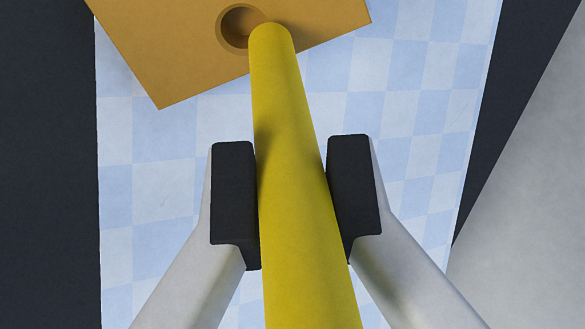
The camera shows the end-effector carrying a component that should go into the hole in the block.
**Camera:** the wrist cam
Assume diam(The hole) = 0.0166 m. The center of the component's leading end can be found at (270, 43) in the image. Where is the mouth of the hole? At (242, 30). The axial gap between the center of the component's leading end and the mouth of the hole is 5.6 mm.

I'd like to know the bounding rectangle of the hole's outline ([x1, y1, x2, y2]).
[220, 8, 264, 51]
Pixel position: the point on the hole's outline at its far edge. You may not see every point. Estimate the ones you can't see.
(242, 51)
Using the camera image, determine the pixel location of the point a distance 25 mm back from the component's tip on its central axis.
(274, 73)
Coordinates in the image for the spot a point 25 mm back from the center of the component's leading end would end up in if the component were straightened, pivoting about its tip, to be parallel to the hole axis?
(271, 74)
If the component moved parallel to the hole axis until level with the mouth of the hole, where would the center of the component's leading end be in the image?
(270, 37)
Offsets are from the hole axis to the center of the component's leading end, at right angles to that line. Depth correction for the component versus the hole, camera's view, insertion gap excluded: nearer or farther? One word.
nearer
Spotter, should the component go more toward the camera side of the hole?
Yes
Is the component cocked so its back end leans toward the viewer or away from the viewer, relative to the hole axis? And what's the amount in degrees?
1° toward
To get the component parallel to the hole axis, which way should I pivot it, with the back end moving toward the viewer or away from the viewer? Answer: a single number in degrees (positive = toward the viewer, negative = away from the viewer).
-1
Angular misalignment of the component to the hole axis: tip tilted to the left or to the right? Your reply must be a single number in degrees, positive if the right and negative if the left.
-2
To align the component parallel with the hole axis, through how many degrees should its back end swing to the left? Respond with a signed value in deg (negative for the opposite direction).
2
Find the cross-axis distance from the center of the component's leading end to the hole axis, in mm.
10.7
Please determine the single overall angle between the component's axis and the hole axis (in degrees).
2
